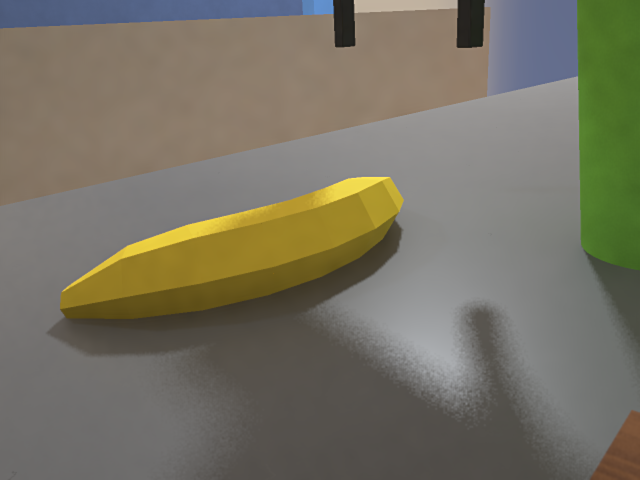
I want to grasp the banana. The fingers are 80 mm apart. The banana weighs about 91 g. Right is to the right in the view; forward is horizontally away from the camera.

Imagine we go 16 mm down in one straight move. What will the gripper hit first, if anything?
Nothing
